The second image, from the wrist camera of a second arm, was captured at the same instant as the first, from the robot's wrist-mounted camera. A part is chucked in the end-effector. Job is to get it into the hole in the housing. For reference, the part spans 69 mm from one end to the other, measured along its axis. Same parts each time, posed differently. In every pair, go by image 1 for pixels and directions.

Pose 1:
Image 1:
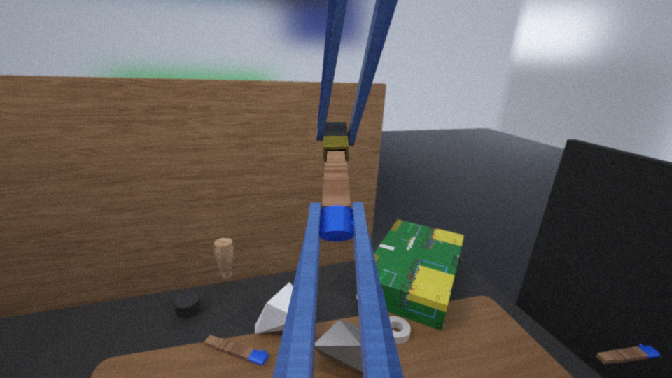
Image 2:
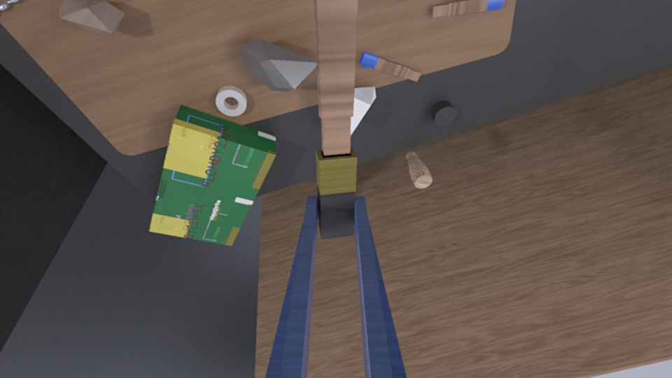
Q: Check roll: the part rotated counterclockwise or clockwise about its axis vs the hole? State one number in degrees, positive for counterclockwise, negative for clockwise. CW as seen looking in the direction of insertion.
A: 0.0
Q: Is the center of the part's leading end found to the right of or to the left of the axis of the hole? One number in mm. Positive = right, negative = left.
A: 0.0
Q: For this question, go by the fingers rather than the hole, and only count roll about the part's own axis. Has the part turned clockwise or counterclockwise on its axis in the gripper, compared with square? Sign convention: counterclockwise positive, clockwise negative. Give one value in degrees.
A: 0.0
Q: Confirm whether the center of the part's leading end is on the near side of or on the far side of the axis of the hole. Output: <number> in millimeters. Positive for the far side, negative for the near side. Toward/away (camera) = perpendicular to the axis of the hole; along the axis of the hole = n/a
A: 0.0
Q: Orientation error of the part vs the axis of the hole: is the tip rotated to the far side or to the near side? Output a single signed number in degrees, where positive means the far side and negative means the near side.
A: 0.0
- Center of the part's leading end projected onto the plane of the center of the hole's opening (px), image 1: (336, 154)

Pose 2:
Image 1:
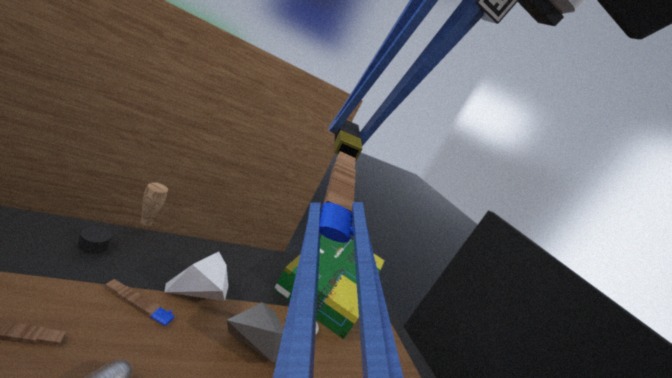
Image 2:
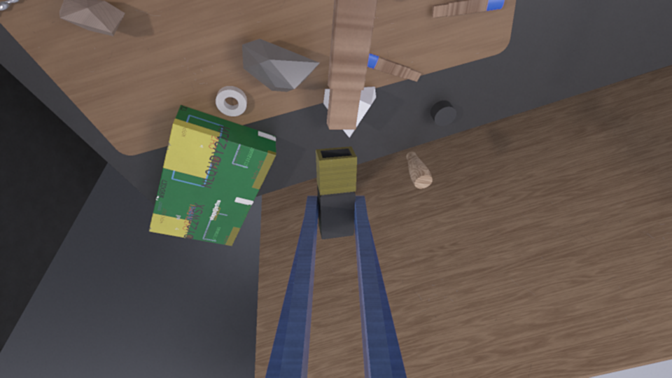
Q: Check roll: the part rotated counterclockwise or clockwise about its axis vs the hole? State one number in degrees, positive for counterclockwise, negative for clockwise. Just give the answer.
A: +0.3
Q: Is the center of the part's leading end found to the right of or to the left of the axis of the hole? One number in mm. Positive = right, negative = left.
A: -1.7
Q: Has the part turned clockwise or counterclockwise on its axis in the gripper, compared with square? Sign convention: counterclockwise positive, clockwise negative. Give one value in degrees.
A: -24.8
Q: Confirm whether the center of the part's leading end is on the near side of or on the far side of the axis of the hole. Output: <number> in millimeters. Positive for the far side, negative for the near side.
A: -0.8
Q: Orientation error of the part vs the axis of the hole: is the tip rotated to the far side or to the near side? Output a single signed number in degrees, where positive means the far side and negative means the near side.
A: +2.6
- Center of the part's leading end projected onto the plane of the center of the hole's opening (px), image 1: (345, 150)
